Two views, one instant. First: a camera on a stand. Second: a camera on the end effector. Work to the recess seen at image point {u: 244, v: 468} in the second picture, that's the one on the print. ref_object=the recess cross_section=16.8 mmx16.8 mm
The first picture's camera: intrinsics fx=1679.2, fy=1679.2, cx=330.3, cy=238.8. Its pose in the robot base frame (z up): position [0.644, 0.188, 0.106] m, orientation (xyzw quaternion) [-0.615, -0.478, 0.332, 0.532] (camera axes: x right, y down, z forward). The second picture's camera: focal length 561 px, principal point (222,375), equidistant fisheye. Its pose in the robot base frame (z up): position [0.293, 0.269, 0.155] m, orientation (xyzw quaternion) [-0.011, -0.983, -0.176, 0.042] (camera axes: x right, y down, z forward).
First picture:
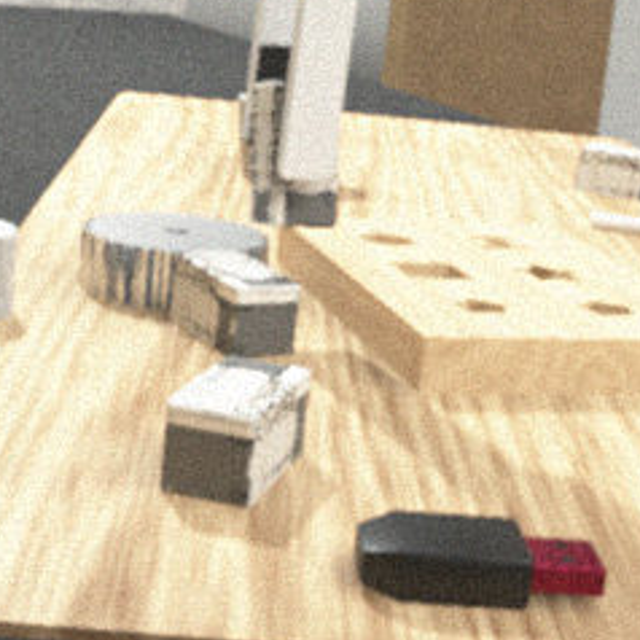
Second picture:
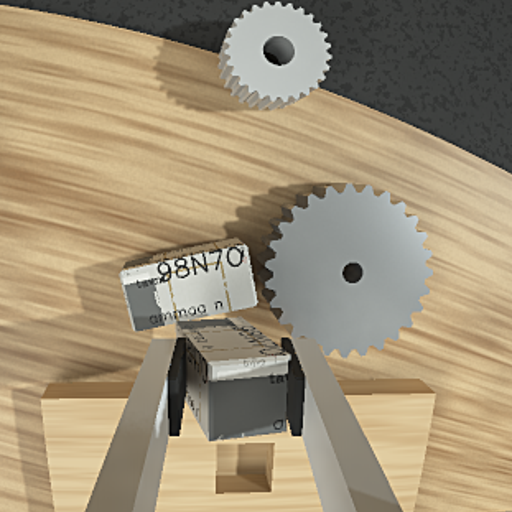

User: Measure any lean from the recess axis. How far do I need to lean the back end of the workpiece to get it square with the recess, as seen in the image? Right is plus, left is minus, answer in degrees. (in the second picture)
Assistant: -10°
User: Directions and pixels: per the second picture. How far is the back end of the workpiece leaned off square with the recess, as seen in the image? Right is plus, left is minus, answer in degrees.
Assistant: 10°
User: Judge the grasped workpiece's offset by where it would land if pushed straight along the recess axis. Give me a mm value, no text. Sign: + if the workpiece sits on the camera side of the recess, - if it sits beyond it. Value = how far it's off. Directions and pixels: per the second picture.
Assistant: 42
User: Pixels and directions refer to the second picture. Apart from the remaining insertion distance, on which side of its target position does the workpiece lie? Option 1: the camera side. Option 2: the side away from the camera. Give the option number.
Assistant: 1
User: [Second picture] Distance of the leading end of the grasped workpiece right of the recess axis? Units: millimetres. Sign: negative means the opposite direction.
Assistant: -2
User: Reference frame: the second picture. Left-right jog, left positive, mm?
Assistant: -2 mm
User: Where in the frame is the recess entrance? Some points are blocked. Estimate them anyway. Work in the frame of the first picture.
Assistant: (430,270)
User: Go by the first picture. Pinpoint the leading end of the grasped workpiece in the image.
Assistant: (292,226)
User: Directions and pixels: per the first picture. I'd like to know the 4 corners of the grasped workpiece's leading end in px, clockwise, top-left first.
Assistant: (252,224), (312,225), (332,228), (271,227)
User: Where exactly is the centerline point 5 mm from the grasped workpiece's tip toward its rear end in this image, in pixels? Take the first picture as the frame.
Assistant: (292,204)
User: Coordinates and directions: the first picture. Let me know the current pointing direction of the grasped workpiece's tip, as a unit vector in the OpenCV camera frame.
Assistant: [-0.03, 1.00, 0.05]
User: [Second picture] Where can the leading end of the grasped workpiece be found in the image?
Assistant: (208,350)
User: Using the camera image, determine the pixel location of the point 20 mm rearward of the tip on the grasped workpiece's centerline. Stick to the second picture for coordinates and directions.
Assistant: (231,377)
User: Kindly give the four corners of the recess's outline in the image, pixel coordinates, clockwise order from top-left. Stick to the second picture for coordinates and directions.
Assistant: (216,443), (274,442), (271,491), (215,493)
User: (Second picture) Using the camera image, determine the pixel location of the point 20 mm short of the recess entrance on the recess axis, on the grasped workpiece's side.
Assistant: (253,506)
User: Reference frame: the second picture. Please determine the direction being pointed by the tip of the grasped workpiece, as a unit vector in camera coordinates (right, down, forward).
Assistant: [-0.27, -0.32, 0.91]
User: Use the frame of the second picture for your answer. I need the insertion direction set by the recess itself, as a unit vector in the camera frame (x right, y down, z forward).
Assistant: [-0.09, -0.34, 0.93]
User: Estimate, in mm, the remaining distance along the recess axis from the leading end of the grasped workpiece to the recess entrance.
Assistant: 13 mm
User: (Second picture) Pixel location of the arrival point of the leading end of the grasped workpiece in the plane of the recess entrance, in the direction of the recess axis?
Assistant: (205,336)
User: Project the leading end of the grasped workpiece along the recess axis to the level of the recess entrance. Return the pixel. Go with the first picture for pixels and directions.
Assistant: (286,279)
